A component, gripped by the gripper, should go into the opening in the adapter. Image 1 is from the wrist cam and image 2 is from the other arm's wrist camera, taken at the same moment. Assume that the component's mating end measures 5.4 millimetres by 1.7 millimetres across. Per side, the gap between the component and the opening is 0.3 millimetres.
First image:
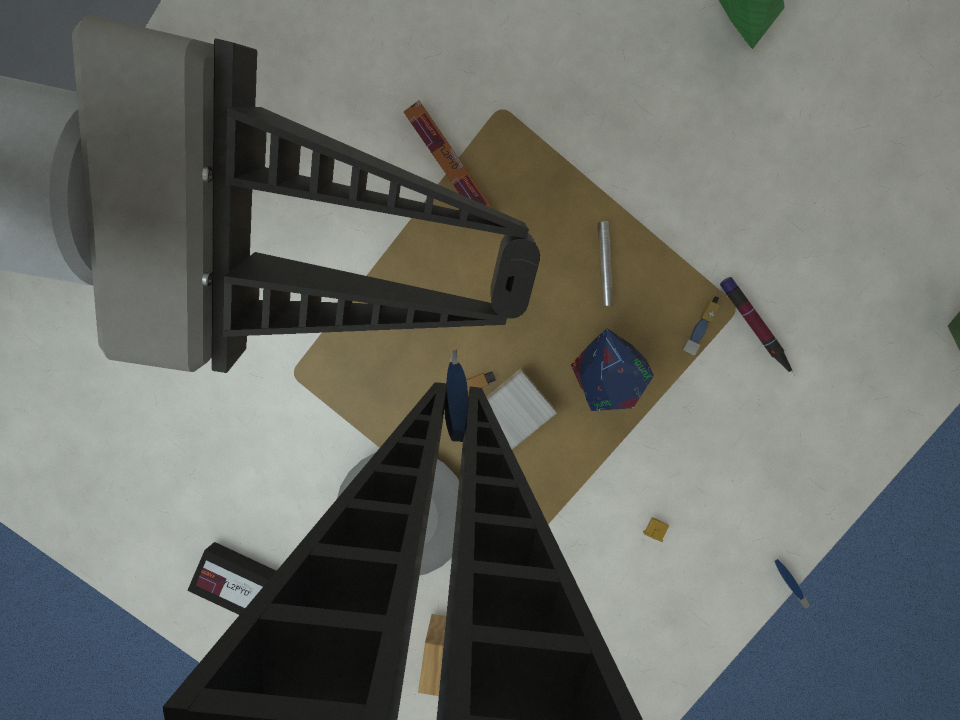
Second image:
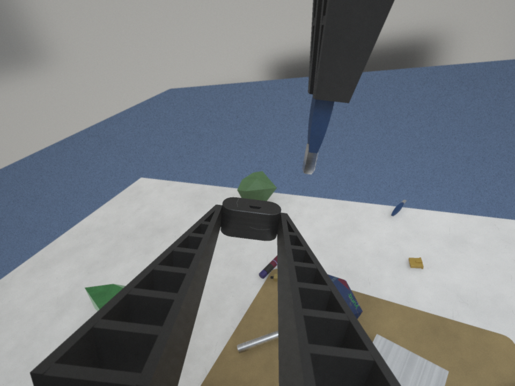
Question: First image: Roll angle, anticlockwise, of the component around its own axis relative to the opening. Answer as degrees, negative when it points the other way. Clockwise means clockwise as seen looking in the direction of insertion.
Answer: 5
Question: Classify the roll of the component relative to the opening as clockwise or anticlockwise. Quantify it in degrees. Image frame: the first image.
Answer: anticlockwise, 5°
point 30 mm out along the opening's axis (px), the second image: (262, 150)
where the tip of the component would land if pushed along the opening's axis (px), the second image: (295, 230)
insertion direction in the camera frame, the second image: [-0.12, 0.88, 0.45]
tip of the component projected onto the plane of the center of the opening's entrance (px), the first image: (455, 324)
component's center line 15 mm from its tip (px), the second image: (315, 137)
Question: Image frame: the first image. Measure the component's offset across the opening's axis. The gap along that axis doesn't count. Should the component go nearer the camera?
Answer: Yes
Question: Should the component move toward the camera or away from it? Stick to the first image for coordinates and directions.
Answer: toward
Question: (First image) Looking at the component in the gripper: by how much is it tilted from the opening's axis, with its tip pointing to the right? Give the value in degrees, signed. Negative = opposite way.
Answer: -3
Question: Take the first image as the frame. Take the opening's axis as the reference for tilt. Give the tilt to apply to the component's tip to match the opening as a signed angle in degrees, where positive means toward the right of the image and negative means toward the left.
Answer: +3°
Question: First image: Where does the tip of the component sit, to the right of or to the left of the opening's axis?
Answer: left
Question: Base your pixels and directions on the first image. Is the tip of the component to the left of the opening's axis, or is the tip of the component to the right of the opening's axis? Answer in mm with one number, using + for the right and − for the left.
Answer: -20.7
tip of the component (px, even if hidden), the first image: (453, 354)
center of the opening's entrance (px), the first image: (509, 283)
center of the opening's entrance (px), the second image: (255, 207)
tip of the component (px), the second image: (308, 173)
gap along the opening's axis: 28.1 mm
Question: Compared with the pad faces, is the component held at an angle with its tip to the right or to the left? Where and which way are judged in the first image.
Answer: left
